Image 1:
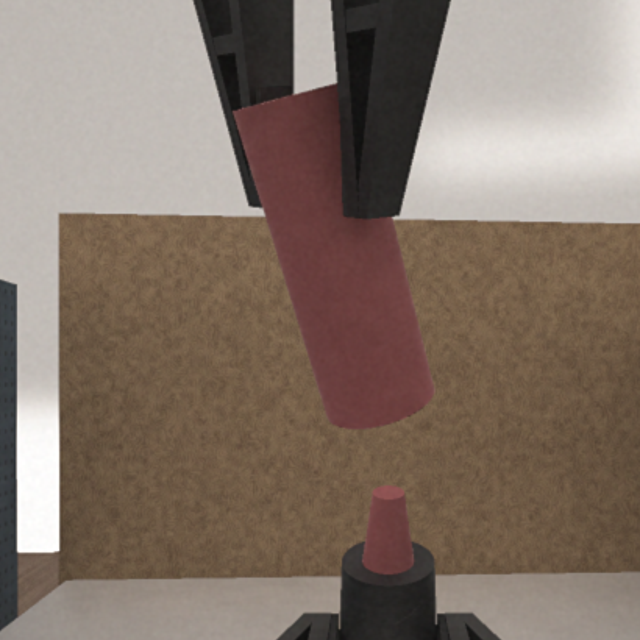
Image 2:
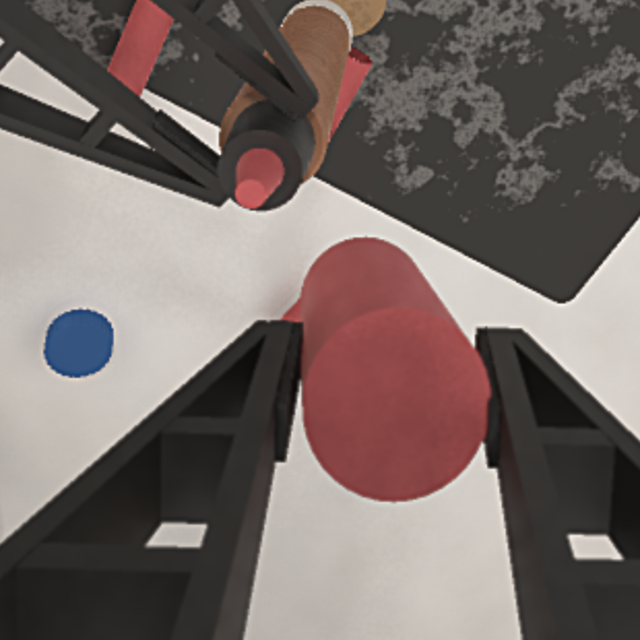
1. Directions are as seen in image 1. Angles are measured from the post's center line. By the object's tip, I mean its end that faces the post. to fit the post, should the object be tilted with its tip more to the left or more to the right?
left
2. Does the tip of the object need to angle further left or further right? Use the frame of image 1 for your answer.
Further left
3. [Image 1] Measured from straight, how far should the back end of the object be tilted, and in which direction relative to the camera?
5°, away from the camera
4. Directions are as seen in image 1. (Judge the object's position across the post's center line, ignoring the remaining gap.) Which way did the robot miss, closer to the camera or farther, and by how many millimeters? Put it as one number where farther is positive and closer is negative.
+21.5 mm
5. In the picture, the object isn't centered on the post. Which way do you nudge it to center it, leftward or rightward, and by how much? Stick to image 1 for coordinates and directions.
Rightward, 1.2 mm
